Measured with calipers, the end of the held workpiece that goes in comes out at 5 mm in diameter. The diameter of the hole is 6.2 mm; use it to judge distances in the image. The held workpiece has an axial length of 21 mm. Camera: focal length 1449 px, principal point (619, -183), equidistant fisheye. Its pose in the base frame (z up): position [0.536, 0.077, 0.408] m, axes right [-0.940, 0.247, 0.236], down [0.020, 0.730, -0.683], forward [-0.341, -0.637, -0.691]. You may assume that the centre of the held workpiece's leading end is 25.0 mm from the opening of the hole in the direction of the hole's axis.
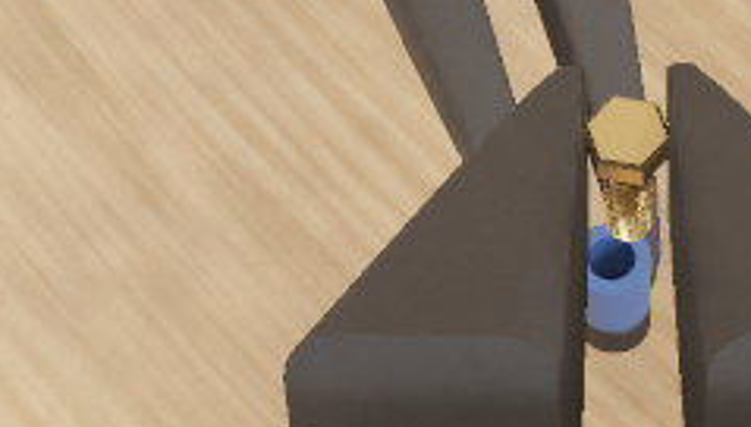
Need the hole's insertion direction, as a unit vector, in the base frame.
[-0.26, 0.00, -0.97]
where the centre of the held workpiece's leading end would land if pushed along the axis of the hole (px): (630, 305)
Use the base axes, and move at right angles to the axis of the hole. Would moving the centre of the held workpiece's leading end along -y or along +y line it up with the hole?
-y
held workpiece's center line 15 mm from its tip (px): (628, 159)
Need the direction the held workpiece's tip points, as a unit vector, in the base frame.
[-0.26, 0.00, -0.97]
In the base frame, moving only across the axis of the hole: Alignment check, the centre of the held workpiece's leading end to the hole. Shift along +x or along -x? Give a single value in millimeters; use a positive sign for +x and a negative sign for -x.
+0.7
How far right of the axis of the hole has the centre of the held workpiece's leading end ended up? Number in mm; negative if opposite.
+2.2
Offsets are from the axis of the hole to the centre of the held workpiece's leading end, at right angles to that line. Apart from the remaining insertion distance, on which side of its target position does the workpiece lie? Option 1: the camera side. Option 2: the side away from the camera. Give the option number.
1
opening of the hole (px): (611, 258)
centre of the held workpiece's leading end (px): (629, 222)
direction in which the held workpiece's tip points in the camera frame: [0.01, 0.66, 0.76]
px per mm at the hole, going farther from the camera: 7.2
